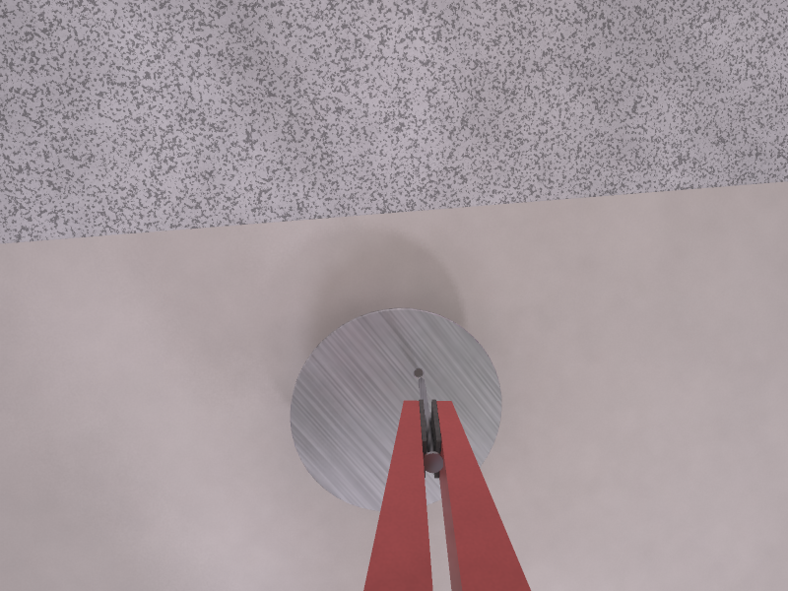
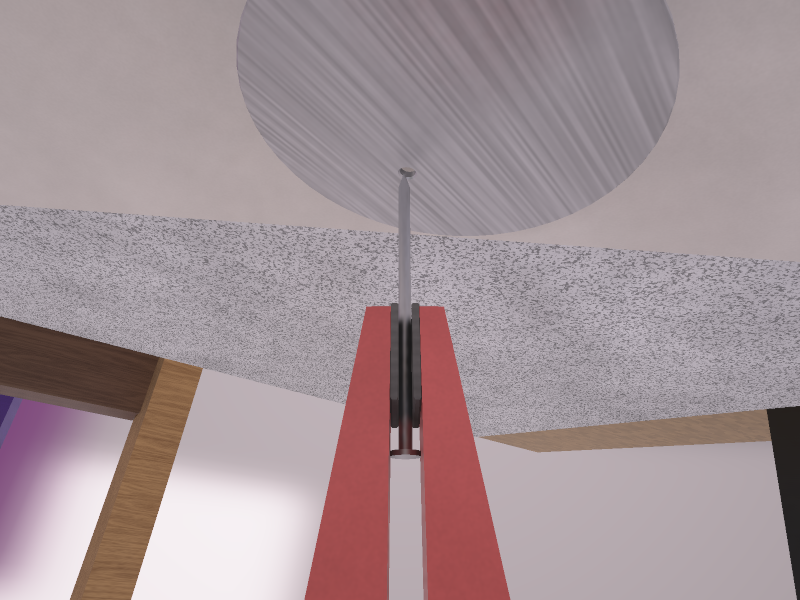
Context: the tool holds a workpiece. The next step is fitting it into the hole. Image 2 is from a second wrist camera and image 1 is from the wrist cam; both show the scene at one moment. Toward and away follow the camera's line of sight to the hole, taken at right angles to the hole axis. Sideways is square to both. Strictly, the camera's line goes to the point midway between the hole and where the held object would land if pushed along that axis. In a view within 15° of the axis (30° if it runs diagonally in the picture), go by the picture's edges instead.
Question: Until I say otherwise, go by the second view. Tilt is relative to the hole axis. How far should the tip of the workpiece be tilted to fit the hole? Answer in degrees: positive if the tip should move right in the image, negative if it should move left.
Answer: +8°

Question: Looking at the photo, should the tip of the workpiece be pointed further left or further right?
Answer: It should be pointed further right.

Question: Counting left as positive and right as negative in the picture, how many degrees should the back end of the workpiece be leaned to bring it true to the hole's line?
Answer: 8°

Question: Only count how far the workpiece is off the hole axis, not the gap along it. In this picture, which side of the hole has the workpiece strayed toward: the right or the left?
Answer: It has strayed toward the left.

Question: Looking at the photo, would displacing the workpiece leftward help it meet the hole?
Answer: No

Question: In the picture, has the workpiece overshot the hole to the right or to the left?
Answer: It has overshot to the left.

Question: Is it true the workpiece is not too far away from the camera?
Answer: Yes

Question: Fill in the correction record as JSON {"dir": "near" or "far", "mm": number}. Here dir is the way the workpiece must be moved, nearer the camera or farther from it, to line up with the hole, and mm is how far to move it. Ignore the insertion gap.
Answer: {"dir": "far", "mm": 1.3}

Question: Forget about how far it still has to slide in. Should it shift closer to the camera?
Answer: No

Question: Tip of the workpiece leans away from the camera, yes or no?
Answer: Yes

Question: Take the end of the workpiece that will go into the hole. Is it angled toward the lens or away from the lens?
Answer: Away from the lens

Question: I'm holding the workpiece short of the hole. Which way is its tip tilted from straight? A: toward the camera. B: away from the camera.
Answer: B
